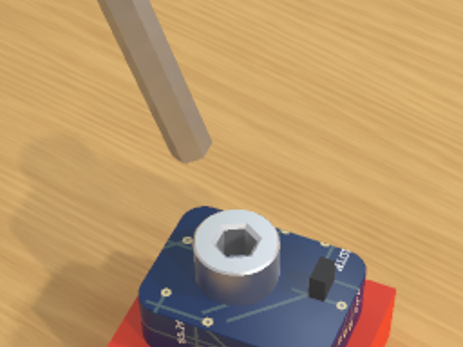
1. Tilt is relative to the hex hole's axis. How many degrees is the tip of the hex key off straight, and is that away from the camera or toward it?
6.2°, toward the camera
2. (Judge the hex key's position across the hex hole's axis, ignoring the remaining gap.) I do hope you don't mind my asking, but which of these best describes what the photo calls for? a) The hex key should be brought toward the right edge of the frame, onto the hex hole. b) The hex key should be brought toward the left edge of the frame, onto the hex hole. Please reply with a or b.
a
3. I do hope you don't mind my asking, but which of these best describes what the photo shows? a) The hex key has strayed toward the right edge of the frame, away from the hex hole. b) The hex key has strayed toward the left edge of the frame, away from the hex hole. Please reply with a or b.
b
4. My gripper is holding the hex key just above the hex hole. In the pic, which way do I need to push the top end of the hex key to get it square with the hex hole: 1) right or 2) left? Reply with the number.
1
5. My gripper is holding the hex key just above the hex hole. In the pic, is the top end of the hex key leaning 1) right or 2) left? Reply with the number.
2
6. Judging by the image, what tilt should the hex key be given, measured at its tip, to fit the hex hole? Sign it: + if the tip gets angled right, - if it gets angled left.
-17.7°
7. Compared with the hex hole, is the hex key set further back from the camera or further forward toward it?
Further forward
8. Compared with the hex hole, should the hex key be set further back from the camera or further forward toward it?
Further back
